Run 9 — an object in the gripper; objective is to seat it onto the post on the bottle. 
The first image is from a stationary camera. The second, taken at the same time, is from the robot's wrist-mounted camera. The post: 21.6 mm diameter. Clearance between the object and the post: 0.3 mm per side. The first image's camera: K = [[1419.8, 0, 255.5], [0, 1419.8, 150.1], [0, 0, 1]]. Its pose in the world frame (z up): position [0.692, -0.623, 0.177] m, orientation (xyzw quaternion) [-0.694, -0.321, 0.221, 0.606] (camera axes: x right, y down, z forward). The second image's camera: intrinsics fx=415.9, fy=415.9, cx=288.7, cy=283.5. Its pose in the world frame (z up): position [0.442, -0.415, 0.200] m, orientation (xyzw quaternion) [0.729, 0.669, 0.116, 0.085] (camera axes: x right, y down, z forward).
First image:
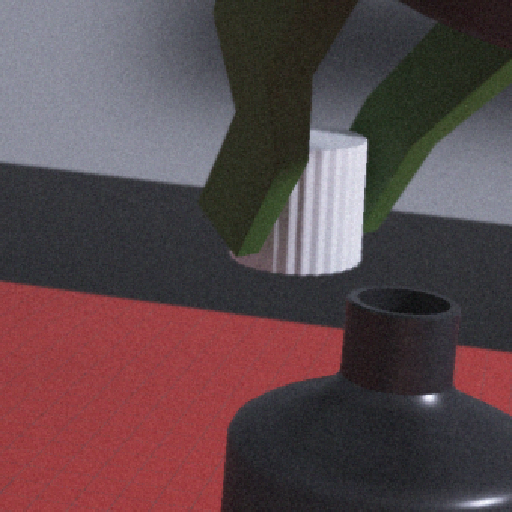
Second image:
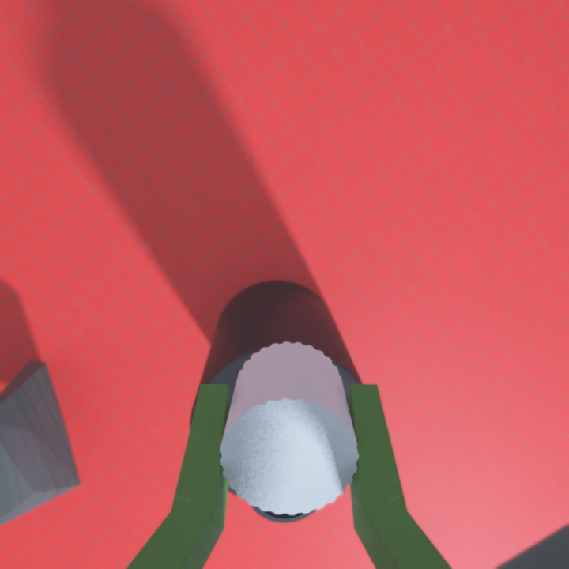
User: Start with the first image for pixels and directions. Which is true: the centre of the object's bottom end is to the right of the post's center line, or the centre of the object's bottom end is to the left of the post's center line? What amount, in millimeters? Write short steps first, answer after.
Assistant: Leading end at (295, 255), post at (404, 300)
Gap along the axis ≈ 0.9 mm
Pushed straight on, it lands at (294, 259)
Its miss has a component of 112.8 px to the left
Scale that way ≈ 5.06 px/mm
Offset = 112.8 / 5.06 = 22.3 mm
So: 22.3 mm left
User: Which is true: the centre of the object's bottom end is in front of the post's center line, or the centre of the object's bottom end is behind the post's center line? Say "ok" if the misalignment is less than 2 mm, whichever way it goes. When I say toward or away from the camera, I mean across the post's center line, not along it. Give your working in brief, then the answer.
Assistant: The first image: leading end at (295, 255), post at (404, 300)
The second image: leading end at (289, 390), post at (286, 493)
Let g be the gap along the axis, d the offset away from the first image's camera, and s the offset to the right in the first image
s ≈ -22.3 mm
In the first image it looks 6.7 mm out along the axis: 0.97 g + 0.26 d + 0.01 s = 6.7
In the second image it looks 2.3 mm across the axis (right is positive): 0.74 d + 0.67 s = 2.3
Solving: g = 0.9 mm, d = 23.3 mm
So: Behind
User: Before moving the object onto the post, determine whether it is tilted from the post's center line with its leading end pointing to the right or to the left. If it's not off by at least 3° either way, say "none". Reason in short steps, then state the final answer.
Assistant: Leading end at (295, 255)
10 mm back along its center line: (297, 208)
If it were straight, that would be at (299, 208)
The difference has a component of 1.8 px to the left
At about 4.87 px/mm, that's 1.8 / 4.87 = 0.4 mm
Its rear end leans asin(0.4 / 10) = 2° that way, so its leading end points to the right
So: none
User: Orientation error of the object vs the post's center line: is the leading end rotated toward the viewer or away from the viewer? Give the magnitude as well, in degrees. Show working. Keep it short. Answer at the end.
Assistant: Leading end at (295, 255)
10 mm back along its center line: (297, 208)
If it were straight, that would be at (299, 208)
The difference has a component of 0.4 px toward the viewer
At about 1.02 px/mm, that's 0.4 / 1.02 = 0.4 mm
Its rear end leans asin(0.4 / 10) = 2° that way, so its leading end points away from the viewer
So: 2° away
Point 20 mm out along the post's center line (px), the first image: (414, 197)
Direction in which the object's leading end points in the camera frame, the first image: [-0.04, 0.98, 0.21]
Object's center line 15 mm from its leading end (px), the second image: (289, 427)
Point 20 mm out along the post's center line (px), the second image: (290, 559)
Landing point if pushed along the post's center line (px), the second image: (288, 389)
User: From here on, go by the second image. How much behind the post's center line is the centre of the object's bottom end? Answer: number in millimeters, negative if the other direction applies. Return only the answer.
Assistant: -32.2
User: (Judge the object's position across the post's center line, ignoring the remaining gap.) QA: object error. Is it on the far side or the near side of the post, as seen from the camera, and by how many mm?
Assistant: Near side, 32.2 mm
